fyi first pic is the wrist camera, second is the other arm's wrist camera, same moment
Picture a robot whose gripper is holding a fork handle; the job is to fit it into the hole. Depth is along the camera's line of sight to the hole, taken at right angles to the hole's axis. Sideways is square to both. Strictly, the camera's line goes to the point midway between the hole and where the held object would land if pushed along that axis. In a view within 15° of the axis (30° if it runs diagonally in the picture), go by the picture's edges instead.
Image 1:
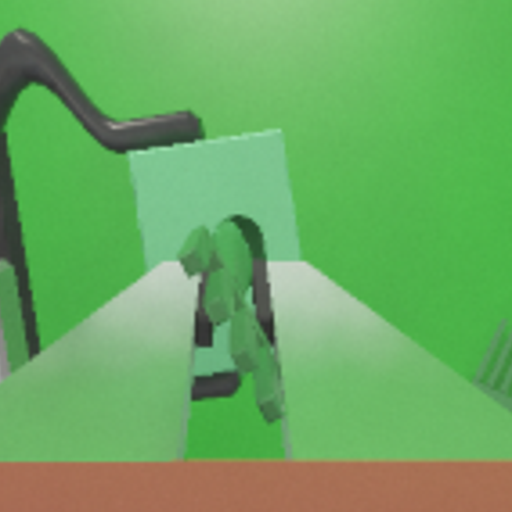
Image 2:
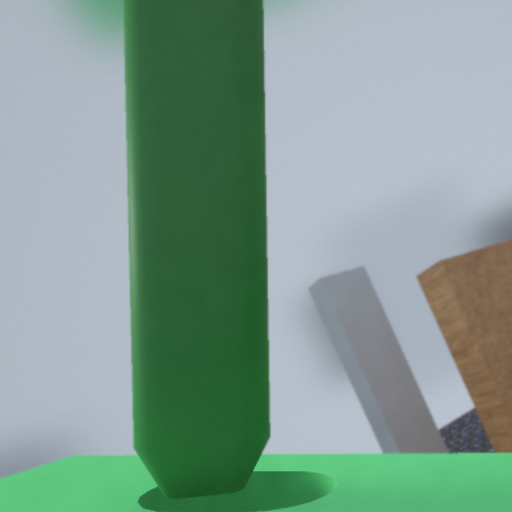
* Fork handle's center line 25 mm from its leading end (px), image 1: (232, 251)
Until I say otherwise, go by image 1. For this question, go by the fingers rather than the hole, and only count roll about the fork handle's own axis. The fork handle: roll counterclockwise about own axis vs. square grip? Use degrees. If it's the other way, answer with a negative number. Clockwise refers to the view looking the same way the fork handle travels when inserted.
28.0
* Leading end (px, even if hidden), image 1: (232, 241)
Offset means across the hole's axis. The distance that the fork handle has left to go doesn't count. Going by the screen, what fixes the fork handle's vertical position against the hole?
Bring it lower
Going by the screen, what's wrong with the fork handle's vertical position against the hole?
It's high
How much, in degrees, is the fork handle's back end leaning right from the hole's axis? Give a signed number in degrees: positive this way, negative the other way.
0.0
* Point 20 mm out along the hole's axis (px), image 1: (240, 260)
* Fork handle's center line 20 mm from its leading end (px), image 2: (201, 241)
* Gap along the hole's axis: 0 mm
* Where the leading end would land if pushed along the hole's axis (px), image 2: (206, 494)
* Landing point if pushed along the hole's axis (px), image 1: (232, 241)
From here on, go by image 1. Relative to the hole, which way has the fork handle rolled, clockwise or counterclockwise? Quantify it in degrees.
19.3° counterclockwise
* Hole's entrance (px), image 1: (239, 251)
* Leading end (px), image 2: (206, 490)
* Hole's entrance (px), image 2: (242, 489)
